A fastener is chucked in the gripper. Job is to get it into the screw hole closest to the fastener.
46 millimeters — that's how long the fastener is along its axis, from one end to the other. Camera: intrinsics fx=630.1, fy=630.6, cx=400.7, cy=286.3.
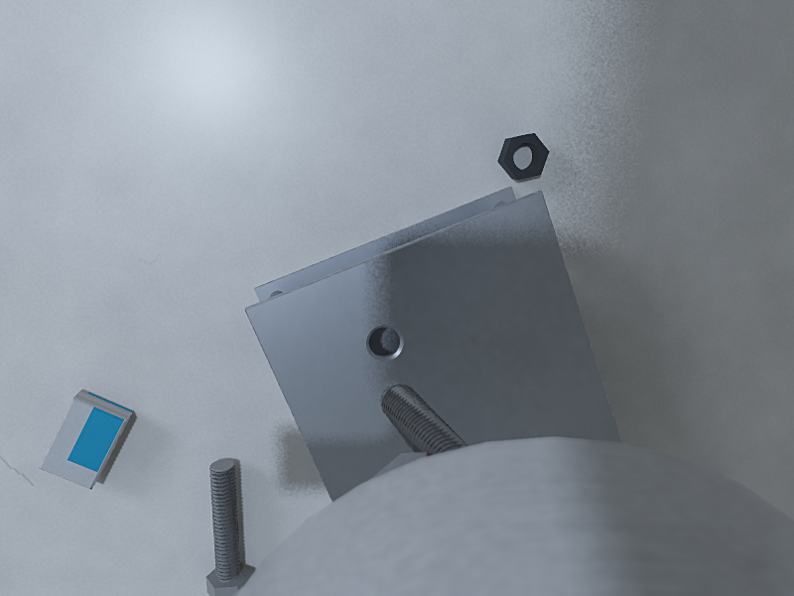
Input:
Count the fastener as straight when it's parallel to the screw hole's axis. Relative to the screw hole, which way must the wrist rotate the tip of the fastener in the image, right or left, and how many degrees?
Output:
Right, 10 degrees
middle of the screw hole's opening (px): [384, 343]
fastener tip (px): [397, 400]
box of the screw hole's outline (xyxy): [369, 327, 400, 358]
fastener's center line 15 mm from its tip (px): [421, 427]
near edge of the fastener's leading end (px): [392, 384]
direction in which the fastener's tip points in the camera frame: [-0.31, -0.18, 0.93]
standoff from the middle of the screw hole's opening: 41.6 mm
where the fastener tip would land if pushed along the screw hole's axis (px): [378, 344]
